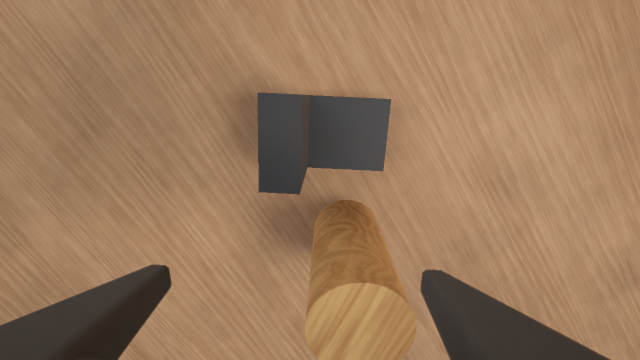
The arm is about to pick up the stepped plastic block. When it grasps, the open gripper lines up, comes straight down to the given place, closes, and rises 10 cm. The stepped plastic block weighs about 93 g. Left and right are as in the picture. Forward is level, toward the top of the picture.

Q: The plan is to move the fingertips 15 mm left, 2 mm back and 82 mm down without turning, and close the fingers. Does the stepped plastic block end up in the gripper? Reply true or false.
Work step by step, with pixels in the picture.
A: Open fingertips: (216, 198) and (353, 199)
Their height above the table: 45 mm
Way in: clear.
Between the pads: nothing. They close 7 mm to the side of it.
Answer: false
